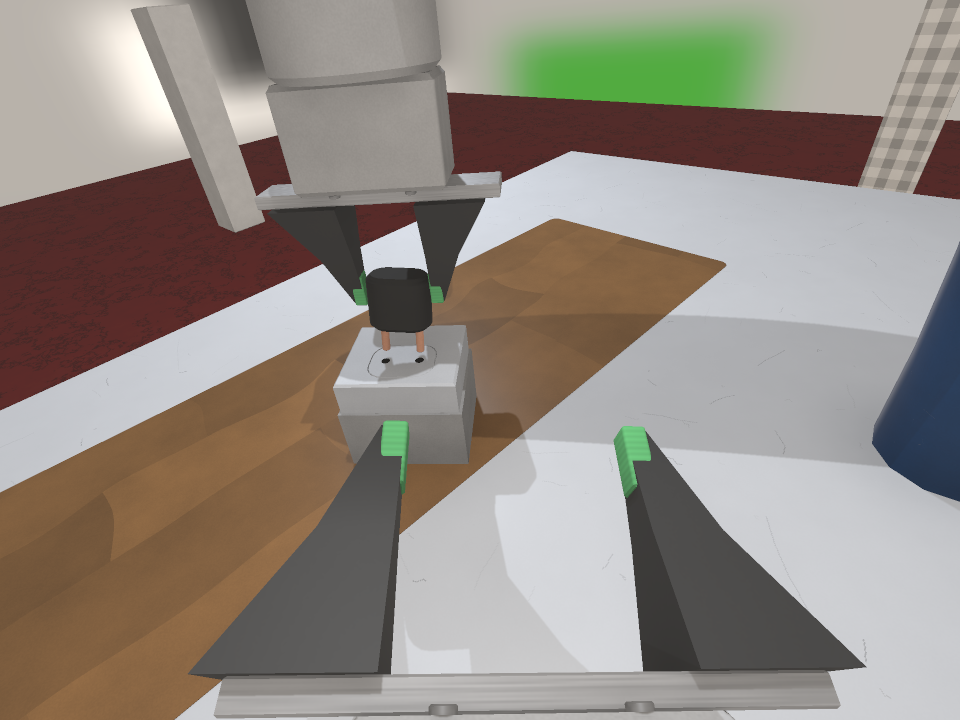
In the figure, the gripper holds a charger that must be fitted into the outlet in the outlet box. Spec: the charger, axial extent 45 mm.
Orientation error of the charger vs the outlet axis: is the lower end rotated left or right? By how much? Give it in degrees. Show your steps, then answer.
Lower end at (403, 350)
30 mm back along its center line: (400, 299)
If it were straight, that would be at (393, 303)
The difference has a component of 6.9 px right
At about 1.94 px/mm, that's 6.9 / 1.94 = 3.6 mm
Its rear end leans asin(3.6 / 30) = 7° that way, so its lower end points left
=> Left, 7 deg
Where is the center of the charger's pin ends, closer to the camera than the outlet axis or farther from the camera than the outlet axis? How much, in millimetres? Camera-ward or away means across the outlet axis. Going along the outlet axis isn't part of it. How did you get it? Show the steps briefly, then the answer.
Lower end at (403, 350), outlet at (402, 360)
Gap along the axis ≈ 3.2 mm
Pushed straight in, it lands at (404, 354)
Its miss has a component of 5.2 px farther from the camera
Scale that way ≈ 1.04 px/mm
Offset = 5.2 / 1.04 = 5.0 mm
=> Farther, 5.0 mm
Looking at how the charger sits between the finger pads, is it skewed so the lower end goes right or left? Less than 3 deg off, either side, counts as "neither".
Left
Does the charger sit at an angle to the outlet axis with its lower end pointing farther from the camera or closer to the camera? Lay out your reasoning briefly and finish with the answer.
Lower end at (403, 350)
30 mm back along its center line: (400, 299)
If it were straight, that would be at (393, 303)
The difference has a component of 2.6 px farther from the camera
At about 0.93 px/mm, that's 2.6 / 0.93 = 2.8 mm
Its rear end leans asin(2.8 / 30) = 5° that way, so its lower end points closer to the camera
=> Closer
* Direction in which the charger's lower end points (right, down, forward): [-0.01, 0.87, 0.49]
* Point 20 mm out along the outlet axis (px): (396, 330)
